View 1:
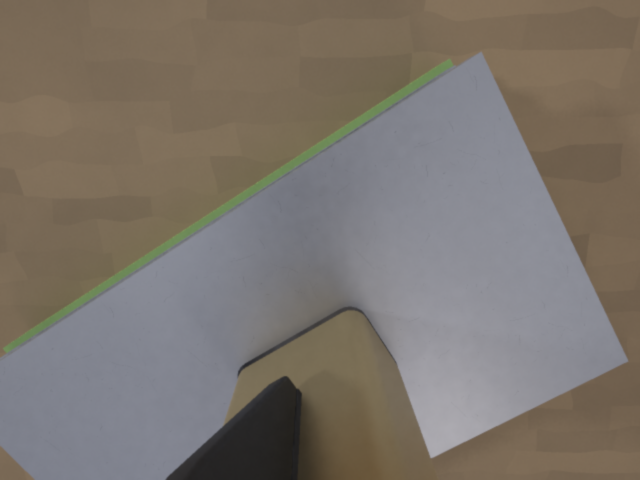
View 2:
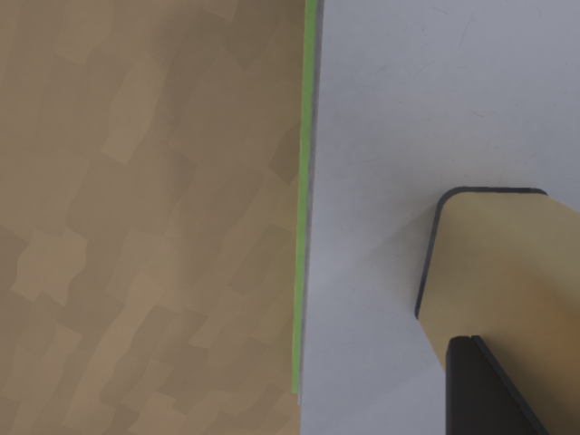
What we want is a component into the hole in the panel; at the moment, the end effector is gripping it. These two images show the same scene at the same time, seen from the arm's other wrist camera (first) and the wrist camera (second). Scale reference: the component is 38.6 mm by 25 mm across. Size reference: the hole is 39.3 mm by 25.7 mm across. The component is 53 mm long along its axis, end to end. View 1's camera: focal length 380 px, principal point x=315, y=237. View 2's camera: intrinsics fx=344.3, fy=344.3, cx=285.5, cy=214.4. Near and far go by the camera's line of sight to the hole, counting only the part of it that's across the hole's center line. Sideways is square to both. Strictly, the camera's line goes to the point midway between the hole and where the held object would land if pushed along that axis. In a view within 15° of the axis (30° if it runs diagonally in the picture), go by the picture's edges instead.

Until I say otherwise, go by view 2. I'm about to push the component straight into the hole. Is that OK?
Yes. It's lined up and straight, so push it straight in.
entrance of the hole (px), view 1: x=317, y=373
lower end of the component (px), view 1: x=318, y=376
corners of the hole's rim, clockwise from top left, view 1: x=230, y=371, x=355, y=299, x=404, y=374, x=282, y=439
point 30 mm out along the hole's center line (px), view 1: x=318, y=466
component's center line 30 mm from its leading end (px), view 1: x=319, y=474
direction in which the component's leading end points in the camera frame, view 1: [0.00, -0.25, 0.97]
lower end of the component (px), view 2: x=480, y=268
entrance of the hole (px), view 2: x=477, y=262
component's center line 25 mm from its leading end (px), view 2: x=554, y=345
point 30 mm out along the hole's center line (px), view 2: x=568, y=358
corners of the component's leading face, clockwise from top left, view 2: x=445, y=191, x=559, y=194, x=509, y=331, x=415, y=329
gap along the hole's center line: 2 mm
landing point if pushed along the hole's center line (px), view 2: x=476, y=263
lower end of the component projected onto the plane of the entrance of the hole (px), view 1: x=318, y=372
